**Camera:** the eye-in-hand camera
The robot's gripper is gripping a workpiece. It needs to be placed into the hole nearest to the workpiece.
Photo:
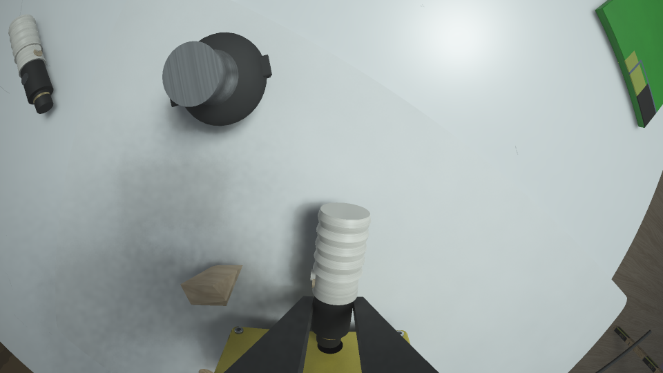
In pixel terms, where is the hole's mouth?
(330, 344)
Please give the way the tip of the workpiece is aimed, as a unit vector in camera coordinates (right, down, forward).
[-0.10, 0.96, 0.25]
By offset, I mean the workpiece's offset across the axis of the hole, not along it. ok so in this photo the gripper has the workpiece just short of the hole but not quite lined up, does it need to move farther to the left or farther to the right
farther to the right
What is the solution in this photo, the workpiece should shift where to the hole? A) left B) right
B
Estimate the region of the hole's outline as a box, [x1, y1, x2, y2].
[317, 336, 342, 353]
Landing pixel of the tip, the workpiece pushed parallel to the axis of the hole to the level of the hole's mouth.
(328, 343)
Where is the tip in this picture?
(328, 340)
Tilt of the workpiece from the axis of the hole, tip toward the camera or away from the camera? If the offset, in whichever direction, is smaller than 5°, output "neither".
neither
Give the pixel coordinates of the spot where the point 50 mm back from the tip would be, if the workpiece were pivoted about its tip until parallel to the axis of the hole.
(328, 264)
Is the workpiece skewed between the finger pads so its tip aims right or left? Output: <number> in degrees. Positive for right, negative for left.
-5.6
